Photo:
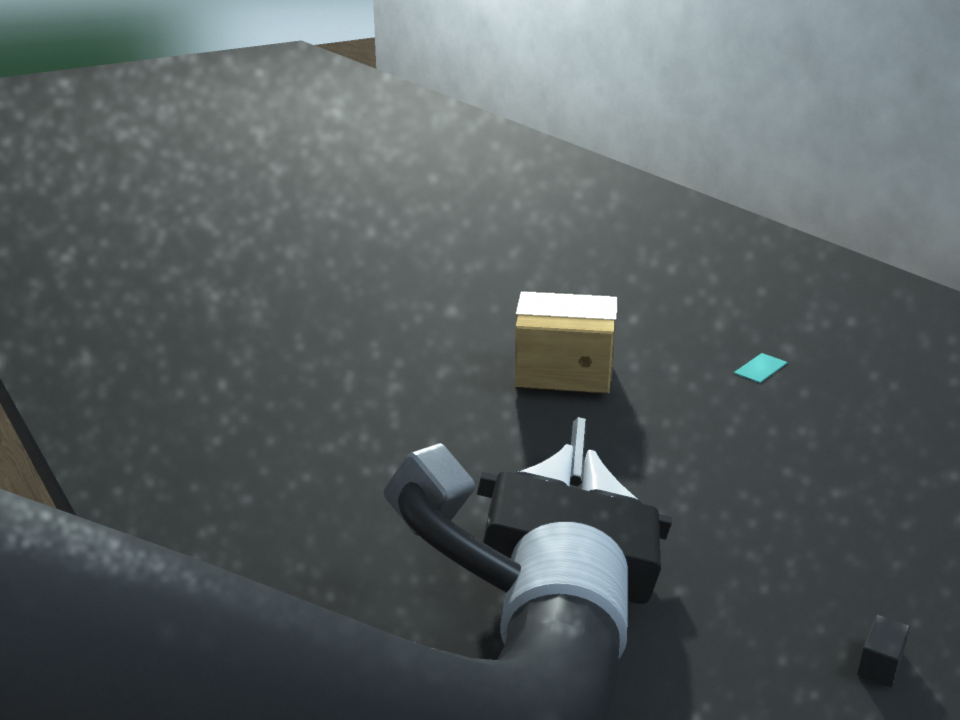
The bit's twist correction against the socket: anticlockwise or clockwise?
The twist correction is anticlockwise.
